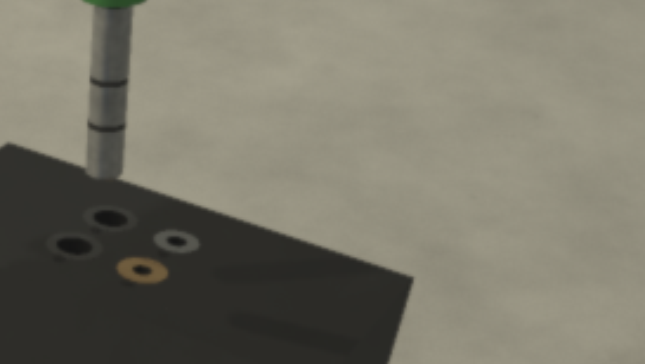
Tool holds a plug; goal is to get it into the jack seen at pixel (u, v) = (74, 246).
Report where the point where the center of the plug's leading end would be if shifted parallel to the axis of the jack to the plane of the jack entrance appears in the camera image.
[88, 282]
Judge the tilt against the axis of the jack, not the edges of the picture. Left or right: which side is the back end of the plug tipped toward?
Left
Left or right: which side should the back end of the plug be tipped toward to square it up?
Right
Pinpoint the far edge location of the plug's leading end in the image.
[104, 170]
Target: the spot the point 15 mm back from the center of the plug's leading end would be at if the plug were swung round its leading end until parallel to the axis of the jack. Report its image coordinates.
[116, 91]
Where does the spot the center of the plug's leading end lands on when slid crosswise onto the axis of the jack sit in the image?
[88, 142]
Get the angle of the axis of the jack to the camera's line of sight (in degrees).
62
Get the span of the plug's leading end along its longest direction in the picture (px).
26
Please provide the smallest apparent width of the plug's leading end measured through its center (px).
11
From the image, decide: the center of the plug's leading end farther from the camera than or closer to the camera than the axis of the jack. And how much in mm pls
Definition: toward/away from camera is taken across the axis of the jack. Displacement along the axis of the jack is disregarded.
13.0 mm closer
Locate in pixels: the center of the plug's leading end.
[104, 176]
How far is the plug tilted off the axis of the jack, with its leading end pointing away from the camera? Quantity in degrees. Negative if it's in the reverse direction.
-1
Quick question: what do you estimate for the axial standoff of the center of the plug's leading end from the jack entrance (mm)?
20.5
